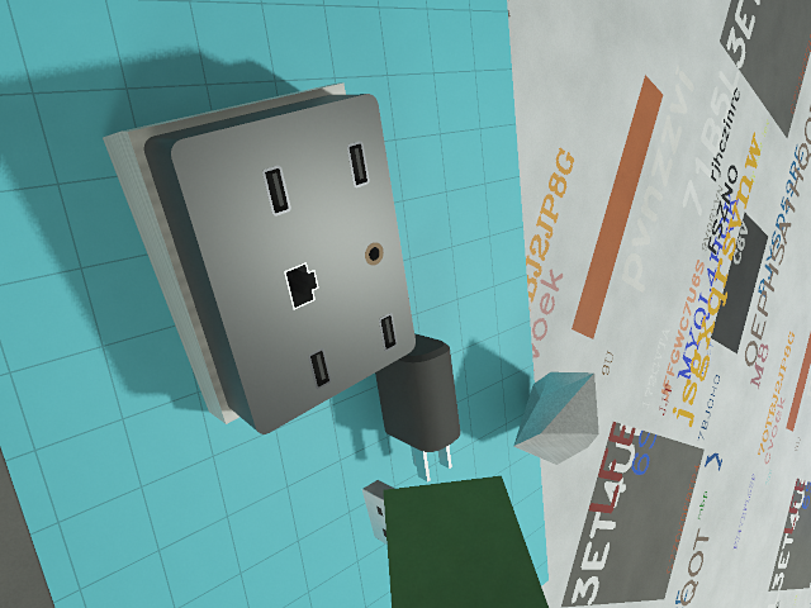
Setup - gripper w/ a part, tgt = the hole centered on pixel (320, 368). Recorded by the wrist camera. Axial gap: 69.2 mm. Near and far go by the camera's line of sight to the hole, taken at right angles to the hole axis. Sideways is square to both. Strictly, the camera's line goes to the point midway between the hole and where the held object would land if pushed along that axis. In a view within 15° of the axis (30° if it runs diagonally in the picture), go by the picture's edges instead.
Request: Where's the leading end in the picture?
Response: (376, 508)

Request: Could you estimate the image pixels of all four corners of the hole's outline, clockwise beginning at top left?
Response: (310, 356), (322, 349), (329, 381), (317, 387)

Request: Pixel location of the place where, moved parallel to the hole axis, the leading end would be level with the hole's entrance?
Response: (234, 395)

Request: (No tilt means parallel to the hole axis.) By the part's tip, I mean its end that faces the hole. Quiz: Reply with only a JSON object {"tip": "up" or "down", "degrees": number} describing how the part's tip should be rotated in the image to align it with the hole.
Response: {"tip": "up", "degrees": 7}

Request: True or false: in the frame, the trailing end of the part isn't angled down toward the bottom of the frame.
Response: True

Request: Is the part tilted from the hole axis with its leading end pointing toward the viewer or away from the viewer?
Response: Away

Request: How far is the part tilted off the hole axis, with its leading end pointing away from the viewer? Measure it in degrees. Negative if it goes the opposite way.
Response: 11

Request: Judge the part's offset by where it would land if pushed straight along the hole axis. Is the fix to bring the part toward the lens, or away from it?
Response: Away from the lens, 21.3 mm.

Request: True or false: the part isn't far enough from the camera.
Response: True
